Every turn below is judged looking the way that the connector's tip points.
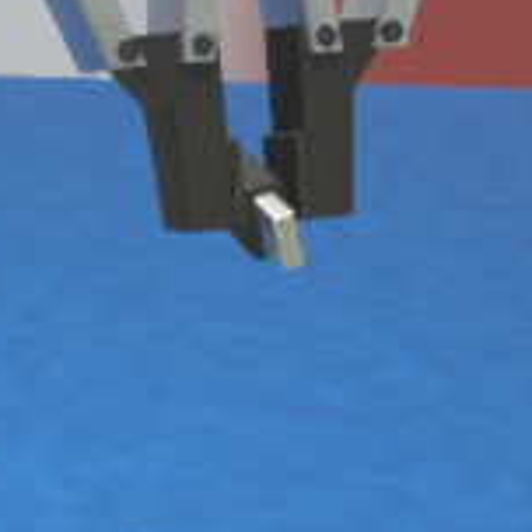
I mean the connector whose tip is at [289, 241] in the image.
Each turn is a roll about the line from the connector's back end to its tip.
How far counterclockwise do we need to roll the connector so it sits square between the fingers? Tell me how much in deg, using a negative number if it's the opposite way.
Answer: 15

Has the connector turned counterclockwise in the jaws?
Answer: no

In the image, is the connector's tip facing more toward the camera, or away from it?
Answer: toward
